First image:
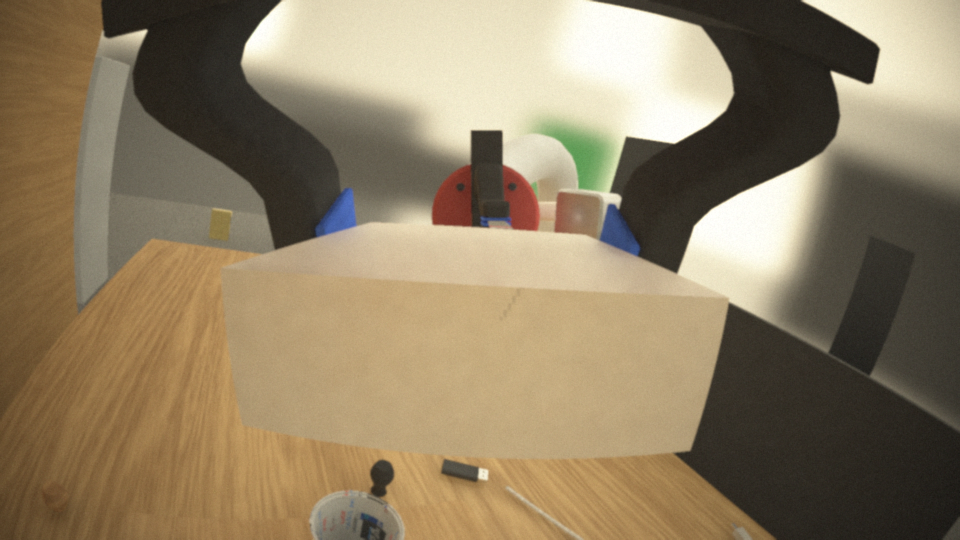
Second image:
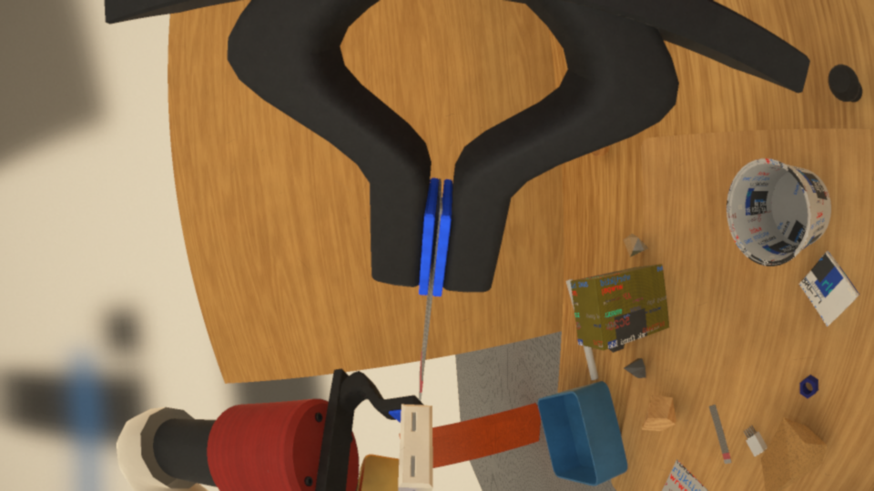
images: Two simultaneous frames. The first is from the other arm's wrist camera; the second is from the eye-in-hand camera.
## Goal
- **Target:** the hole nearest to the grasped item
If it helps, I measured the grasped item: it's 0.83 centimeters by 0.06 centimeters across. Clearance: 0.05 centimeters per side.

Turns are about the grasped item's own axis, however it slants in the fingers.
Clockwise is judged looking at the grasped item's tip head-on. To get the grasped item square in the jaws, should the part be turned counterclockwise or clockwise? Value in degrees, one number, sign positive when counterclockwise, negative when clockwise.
4.0
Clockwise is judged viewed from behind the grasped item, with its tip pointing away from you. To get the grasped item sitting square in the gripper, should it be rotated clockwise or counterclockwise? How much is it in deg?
Clockwise, 4.0°
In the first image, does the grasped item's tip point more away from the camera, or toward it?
Toward
